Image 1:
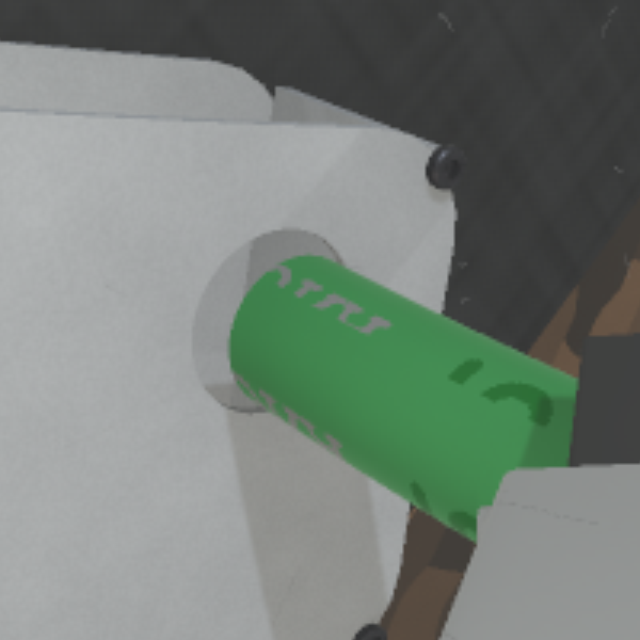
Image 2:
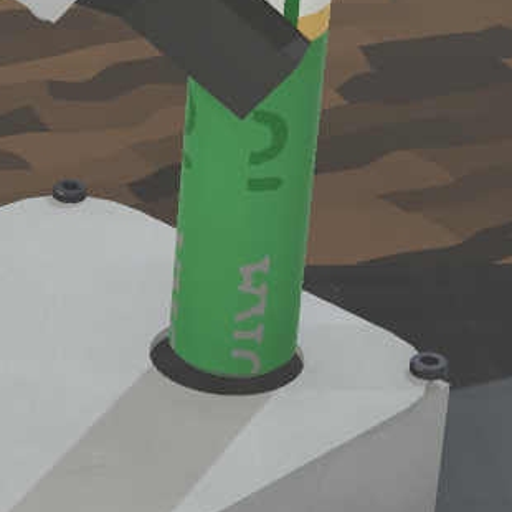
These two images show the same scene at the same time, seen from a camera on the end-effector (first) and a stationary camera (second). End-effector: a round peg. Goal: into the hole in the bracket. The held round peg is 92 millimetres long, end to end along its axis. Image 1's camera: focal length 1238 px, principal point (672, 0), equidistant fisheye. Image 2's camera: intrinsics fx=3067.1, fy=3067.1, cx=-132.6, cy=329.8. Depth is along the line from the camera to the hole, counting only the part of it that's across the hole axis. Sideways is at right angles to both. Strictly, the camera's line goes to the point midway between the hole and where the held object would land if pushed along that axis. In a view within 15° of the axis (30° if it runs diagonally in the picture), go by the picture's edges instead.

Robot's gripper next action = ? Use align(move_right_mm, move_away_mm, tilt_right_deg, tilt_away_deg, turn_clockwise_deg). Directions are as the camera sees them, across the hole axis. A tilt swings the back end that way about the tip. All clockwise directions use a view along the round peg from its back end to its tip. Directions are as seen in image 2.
align(-0.8, 0.9, 0, 0, 0)
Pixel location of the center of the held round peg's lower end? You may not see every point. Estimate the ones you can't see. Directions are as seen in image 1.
(287, 327)
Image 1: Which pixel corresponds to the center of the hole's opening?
(274, 323)
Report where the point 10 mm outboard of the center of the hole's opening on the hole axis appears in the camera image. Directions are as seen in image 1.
(318, 349)
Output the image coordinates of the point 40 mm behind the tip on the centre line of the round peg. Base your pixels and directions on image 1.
(492, 442)
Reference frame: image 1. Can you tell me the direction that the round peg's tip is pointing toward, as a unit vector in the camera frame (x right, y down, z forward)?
[-0.80, -0.17, 0.58]
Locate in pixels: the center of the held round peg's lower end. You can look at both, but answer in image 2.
(231, 350)
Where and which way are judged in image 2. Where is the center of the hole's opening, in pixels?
(226, 355)
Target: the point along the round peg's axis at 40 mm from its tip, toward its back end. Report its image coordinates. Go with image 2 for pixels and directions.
(249, 149)
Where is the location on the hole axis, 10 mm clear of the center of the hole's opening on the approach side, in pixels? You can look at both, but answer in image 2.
(230, 306)
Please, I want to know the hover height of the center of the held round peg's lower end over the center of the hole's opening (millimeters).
1 mm
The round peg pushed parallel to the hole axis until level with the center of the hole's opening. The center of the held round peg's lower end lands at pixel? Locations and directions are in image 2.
(231, 358)
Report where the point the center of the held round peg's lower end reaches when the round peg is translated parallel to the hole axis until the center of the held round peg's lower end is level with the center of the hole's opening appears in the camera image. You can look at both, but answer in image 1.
(281, 323)
